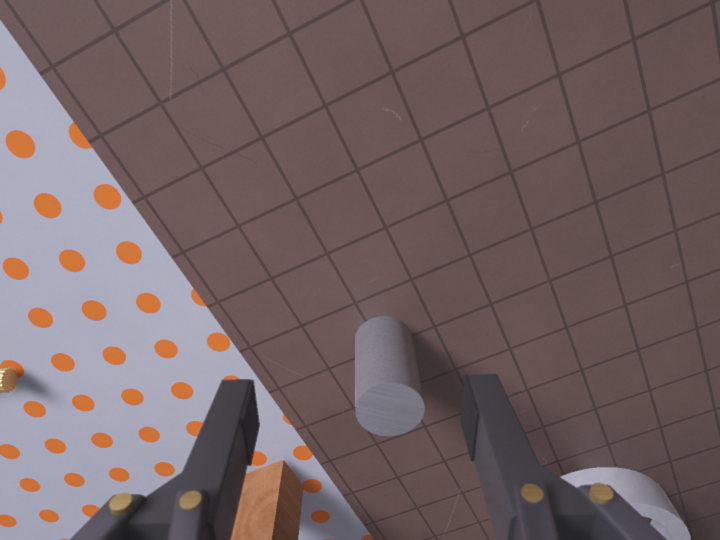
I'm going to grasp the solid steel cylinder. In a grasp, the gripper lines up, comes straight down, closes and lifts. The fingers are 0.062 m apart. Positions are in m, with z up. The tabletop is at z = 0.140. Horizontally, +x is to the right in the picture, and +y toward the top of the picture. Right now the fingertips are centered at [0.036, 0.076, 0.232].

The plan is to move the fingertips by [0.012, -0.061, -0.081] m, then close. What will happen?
It slips out as the fingers close.

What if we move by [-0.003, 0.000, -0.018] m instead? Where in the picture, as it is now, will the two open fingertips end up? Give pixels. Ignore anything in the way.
[257, 365] and [443, 361]

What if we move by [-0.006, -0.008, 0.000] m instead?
[241, 422] and [442, 418]

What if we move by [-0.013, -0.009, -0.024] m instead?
[234, 375] and [411, 372]

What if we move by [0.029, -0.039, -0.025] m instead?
[353, 436] and [517, 433]

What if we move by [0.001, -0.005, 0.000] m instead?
[262, 415] and [465, 411]

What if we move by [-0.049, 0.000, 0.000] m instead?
[94, 404] and [301, 399]

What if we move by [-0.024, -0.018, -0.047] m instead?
[218, 356] and [374, 353]
